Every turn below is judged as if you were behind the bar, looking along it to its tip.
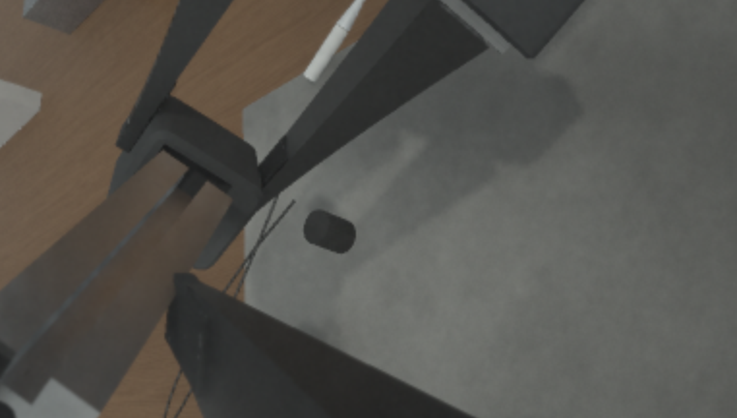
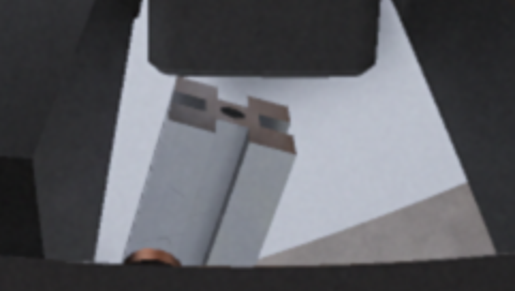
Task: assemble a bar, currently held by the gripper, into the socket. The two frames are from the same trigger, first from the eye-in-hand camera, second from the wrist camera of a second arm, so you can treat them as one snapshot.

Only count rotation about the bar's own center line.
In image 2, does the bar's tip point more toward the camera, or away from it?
toward
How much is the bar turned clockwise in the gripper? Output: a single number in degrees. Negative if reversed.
26
